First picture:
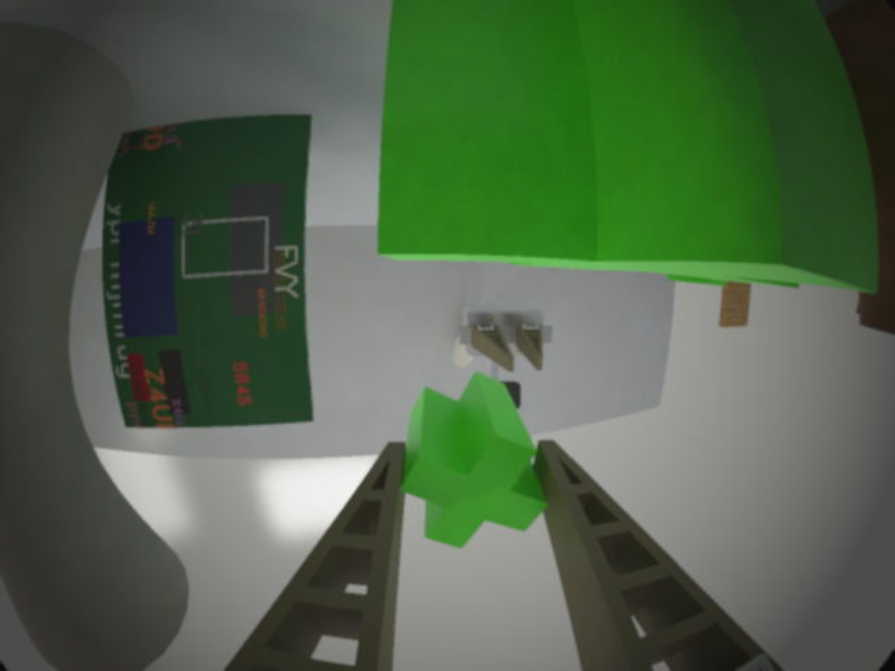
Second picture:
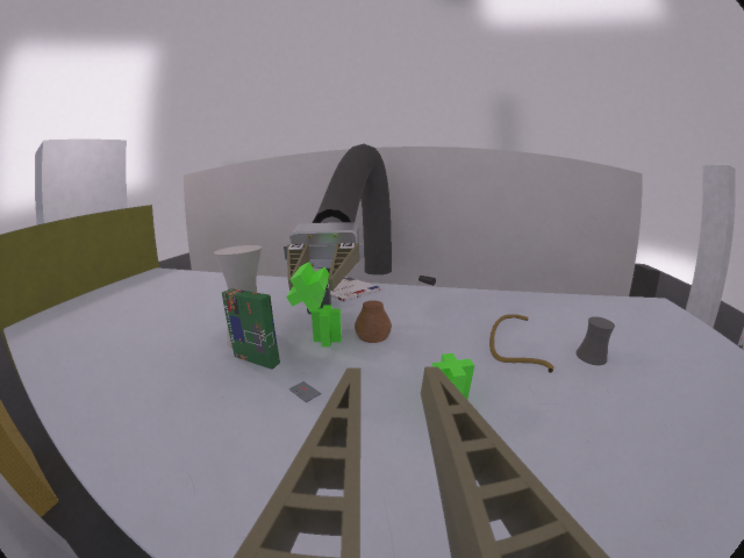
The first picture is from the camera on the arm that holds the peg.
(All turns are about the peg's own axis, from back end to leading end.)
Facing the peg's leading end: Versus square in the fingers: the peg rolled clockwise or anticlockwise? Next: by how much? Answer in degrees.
26 degrees anticlockwise
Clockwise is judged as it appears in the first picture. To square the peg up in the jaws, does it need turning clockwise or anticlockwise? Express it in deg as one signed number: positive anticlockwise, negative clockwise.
26
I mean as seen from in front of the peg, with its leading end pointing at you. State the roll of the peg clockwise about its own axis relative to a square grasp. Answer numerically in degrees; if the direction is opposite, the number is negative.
-26
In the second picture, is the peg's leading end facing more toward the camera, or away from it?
toward
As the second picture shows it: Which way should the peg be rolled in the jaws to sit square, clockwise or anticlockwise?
clockwise
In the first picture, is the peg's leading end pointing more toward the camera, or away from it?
away
